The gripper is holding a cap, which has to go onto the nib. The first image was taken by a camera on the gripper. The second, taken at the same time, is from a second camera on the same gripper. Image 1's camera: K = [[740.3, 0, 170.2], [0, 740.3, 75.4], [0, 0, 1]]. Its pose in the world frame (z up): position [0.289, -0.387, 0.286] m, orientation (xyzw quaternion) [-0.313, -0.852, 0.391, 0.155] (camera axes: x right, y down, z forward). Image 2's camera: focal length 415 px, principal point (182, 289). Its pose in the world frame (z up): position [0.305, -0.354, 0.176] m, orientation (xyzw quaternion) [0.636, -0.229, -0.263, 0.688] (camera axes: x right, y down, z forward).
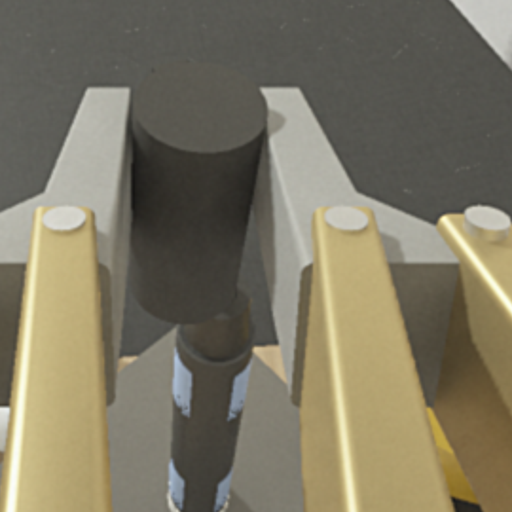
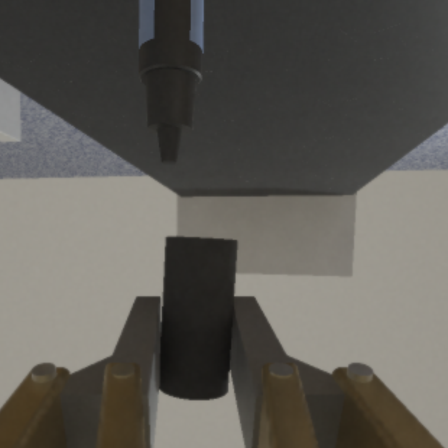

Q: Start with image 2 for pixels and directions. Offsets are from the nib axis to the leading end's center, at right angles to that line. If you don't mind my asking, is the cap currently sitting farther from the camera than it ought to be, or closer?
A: closer
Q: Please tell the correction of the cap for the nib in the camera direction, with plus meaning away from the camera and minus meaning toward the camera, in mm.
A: +19.6 mm
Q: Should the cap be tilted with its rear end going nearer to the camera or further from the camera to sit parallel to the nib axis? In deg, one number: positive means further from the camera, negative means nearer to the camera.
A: -1
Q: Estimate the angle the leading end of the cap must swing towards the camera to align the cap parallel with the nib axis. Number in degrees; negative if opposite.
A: -1
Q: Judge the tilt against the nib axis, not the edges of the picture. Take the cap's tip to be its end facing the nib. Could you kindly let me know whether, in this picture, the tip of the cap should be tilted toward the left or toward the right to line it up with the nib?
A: The tip should be tilted toward the left.
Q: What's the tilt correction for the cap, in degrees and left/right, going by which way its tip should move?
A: 2° left
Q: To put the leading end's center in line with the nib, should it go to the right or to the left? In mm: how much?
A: 9.9 mm left
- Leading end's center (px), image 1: (182, 277)
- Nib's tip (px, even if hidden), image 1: (222, 266)
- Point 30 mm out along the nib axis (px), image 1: (232, 174)
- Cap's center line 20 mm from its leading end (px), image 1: (190, 203)
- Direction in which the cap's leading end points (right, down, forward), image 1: [-0.05, 0.77, 0.63]
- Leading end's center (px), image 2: (201, 238)
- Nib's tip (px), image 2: (169, 162)
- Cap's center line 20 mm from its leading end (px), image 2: (197, 311)
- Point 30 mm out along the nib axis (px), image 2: (167, 258)
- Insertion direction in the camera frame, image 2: [0.02, -1.00, -0.08]
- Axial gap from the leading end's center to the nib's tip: 24.1 mm
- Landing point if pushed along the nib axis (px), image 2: (203, 147)
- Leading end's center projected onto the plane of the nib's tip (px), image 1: (179, 347)
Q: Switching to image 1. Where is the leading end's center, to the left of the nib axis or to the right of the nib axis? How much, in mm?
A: 7.8 mm left
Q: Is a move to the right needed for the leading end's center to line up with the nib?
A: Yes
